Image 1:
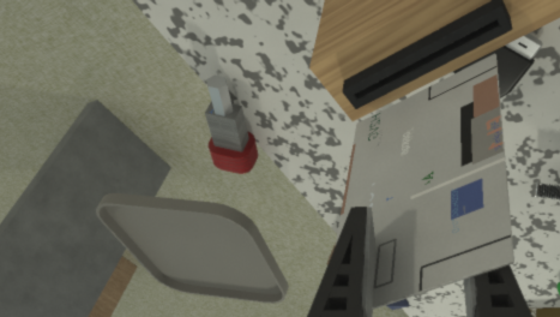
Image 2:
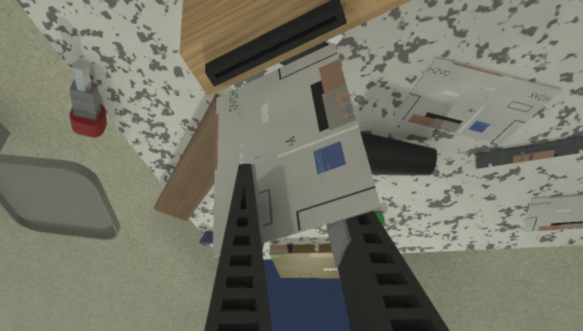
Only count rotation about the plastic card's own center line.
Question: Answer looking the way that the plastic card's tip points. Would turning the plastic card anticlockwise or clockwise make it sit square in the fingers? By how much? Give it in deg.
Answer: 30.5 degrees clockwise

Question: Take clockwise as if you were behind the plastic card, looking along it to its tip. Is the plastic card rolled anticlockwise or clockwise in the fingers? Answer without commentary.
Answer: Anticlockwise
